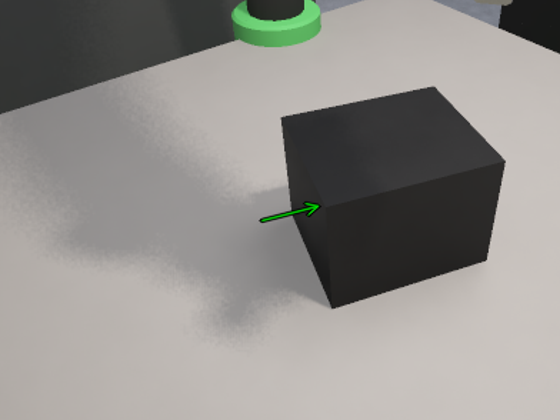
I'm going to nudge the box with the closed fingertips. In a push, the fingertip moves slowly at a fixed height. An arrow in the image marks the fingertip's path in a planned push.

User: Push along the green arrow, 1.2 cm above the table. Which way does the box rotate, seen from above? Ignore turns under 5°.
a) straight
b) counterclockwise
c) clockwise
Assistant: c

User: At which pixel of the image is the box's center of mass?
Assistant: [386, 190]

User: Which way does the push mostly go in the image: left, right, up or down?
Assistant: right

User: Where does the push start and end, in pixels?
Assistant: From [261, 220] to [318, 206]
